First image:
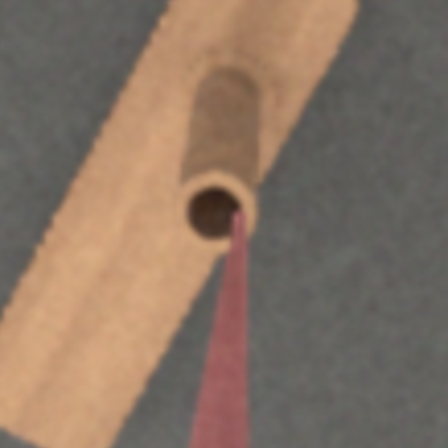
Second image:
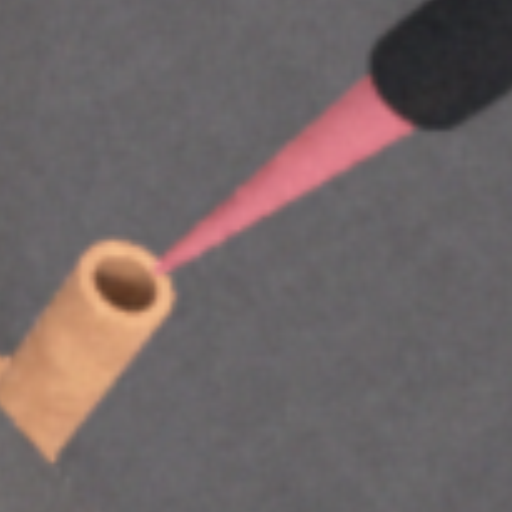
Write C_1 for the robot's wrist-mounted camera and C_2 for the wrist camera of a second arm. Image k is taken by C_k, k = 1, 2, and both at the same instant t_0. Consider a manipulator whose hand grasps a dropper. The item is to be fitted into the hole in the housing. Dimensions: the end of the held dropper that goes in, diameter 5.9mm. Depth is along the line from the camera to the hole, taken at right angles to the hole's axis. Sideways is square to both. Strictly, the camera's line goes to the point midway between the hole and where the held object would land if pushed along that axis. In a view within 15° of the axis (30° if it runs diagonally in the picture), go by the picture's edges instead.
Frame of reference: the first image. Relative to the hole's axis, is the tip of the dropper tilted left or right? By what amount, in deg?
0°
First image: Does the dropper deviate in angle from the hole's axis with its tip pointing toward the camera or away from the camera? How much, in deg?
Toward, 11°
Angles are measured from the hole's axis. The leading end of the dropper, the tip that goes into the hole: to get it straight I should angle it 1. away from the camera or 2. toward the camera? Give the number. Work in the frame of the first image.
1
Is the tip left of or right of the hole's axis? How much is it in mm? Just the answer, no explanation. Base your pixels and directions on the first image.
Right, 3 mm
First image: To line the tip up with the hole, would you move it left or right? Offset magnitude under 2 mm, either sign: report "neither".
Left
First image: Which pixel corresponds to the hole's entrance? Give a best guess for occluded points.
[214, 213]
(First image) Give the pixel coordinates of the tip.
[241, 214]
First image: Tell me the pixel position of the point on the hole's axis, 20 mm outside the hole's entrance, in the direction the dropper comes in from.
[207, 268]
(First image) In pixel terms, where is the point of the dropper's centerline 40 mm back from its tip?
[222, 409]
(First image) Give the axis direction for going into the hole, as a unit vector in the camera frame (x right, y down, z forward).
[0.05, -0.35, 0.94]
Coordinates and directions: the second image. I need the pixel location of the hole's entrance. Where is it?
[125, 283]
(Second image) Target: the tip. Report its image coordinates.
[157, 270]
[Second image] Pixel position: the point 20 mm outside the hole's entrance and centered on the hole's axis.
[198, 186]
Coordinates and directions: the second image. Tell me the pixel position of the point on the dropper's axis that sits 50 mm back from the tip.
[393, 99]
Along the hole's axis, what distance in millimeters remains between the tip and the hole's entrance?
2 mm
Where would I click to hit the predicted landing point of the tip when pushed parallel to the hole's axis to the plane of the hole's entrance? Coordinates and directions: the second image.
[152, 277]
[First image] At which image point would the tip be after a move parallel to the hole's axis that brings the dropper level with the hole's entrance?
[241, 210]
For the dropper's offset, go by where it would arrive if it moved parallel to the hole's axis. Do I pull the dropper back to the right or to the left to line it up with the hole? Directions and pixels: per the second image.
left
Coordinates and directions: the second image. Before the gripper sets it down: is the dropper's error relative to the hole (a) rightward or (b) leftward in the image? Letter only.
a
